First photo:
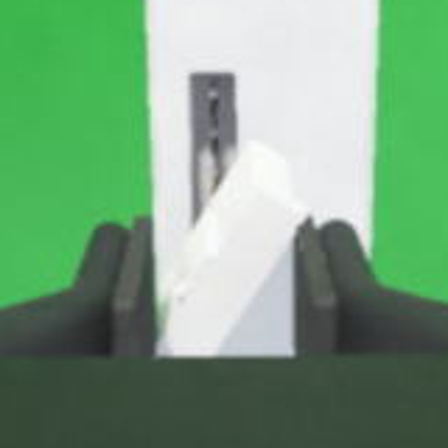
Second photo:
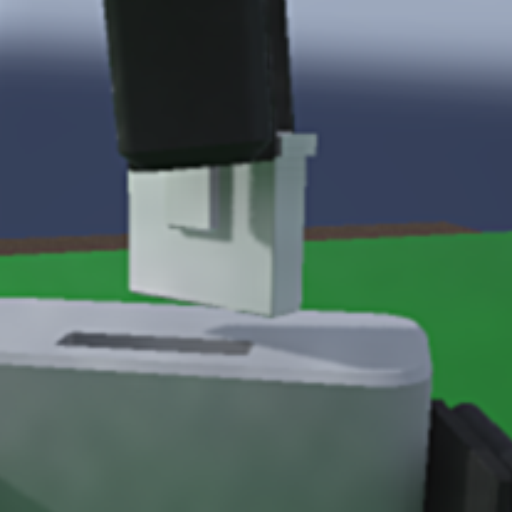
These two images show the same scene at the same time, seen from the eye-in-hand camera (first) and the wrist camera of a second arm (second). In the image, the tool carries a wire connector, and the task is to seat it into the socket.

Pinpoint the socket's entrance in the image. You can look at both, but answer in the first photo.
(213, 158)
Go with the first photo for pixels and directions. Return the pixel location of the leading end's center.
(223, 221)
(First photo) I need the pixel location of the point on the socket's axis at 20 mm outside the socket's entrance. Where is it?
(205, 226)
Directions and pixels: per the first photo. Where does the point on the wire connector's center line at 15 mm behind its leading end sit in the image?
(224, 278)
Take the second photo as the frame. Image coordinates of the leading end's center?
(211, 301)
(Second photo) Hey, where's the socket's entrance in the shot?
(154, 343)
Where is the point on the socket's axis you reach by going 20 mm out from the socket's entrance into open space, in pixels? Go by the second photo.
(152, 156)
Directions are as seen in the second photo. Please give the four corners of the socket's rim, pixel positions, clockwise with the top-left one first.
(53, 345), (69, 331), (255, 341), (248, 356)
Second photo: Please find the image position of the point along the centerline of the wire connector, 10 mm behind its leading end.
(212, 207)
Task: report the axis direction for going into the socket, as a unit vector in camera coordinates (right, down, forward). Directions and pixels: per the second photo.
[0.01, 0.96, 0.27]
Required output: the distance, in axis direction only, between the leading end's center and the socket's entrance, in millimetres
4.6 mm
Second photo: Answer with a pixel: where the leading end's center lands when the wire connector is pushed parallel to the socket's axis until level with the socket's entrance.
(210, 343)
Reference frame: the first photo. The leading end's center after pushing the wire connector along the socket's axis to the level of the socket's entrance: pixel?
(224, 205)
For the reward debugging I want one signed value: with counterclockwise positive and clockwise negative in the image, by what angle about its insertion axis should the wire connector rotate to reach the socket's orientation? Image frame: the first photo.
32°
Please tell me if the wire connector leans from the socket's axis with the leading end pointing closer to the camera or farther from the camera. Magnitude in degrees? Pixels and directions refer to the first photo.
0°
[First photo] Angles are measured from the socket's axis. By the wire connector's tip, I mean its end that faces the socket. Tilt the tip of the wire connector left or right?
Right
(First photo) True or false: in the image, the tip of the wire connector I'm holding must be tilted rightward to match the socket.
True
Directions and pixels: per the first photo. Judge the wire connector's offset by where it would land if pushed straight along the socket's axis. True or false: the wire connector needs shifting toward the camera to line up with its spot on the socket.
True
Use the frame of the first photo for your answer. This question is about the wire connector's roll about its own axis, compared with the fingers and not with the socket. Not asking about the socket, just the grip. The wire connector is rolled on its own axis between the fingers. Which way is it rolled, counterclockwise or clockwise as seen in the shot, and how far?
Clockwise, 31°
